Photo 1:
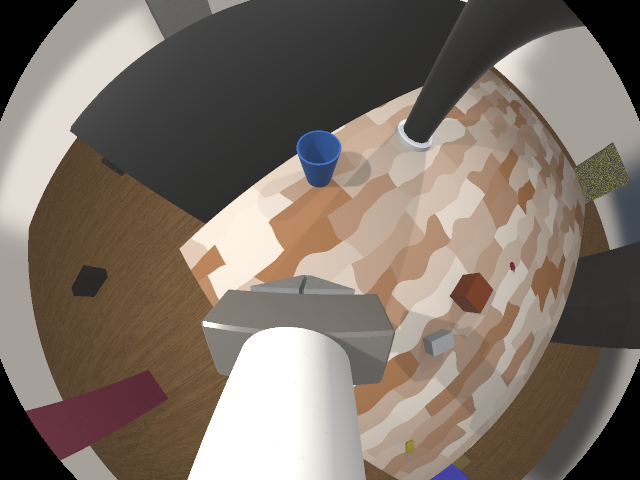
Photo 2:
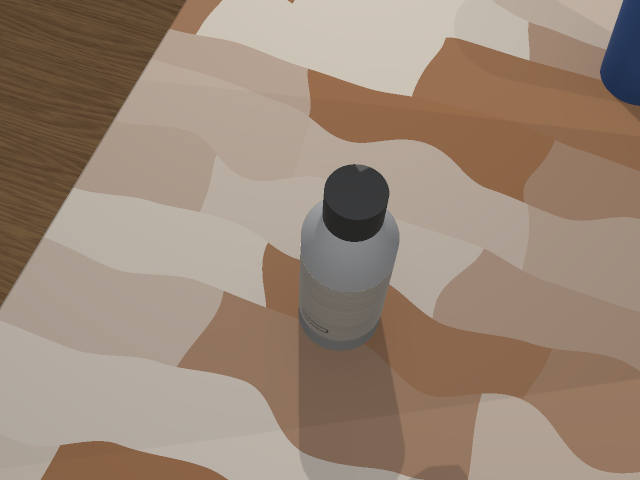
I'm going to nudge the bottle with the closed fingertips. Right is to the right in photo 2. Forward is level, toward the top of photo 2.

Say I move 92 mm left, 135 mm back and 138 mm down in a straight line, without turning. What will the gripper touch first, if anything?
Nothing
